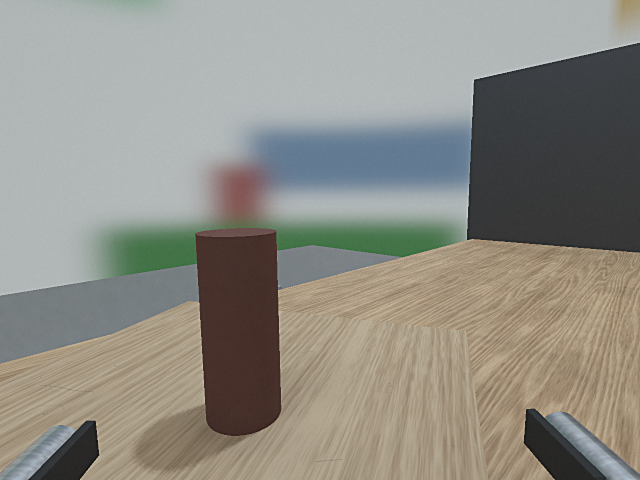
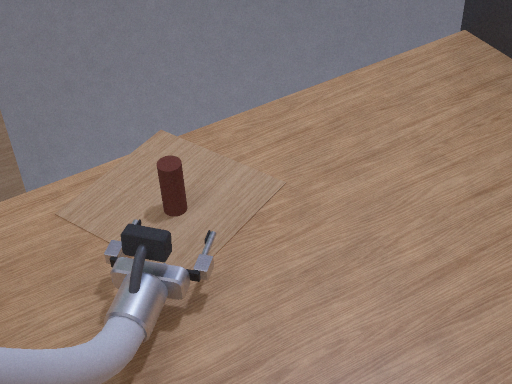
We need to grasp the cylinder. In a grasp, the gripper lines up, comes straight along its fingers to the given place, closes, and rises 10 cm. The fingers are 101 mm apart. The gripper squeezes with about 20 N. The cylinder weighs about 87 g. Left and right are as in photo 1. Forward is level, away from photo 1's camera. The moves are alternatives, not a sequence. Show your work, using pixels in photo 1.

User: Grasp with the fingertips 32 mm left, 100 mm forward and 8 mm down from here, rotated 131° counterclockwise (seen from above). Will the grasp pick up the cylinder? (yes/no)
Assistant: Open fingertips: [211, 296] and [321, 346]
Their height above the table: 45 mm
Way in: clear.
The fingers overlap it by 6 mm from their tips.
They only catch its edge, so the first finger pushes it aside.
Answer: no

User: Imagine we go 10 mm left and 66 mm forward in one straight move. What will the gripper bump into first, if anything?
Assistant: Path of the gripper's tip: [314, 431] to [293, 326]
Height above the table: 53 mm to 53 mm
Nothing is in the way.
Answer: Nothing

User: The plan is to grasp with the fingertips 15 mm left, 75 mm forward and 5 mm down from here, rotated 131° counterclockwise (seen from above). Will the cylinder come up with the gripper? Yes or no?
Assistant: Open fingertips: [229, 304] and [372, 369]
Their height above the table: 48 mm
Way in: clear.
The fingers overlap it by 11 mm from their tips.
They only catch its edge, so the first finger pushes it aside.
Answer: No

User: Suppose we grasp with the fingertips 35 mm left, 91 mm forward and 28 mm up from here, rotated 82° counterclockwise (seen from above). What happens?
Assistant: Open fingertips: [196, 278] and [271, 239]
Their height above the table: 80 mm
Way in: clear.
The fingers overlap it by 16 mm from their tips.
Width at the pads: 36 mm
Once gripped, the pads press on it about 10° from head-on.
Weight: about 87 g
Center of mass: [240, 324]
The pads can hold that.
Answer: It's held firmly, and lifts cleanly.

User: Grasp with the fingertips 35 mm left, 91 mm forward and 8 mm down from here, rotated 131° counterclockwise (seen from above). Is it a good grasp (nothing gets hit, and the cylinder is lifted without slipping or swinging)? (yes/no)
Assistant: Open fingertips: [203, 301] and [316, 357]
Their height above the table: 44 mm
Way in: clear.
The fingers overlap it by 14 mm from their tips.
Width at the pads: 35 mm
Once gripped, the pads press on it about 15° from head-on.
Weight: about 87 g
Center of mass: [240, 324]
The pads can hold that.
Answer: yes
